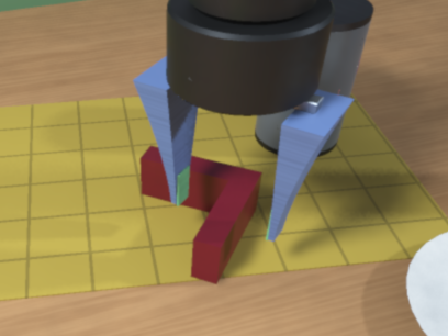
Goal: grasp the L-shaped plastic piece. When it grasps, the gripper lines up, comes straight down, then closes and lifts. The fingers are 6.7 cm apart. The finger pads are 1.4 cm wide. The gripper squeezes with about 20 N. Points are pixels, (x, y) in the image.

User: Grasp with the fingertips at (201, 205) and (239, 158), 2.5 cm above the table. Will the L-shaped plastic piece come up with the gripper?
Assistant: Yes
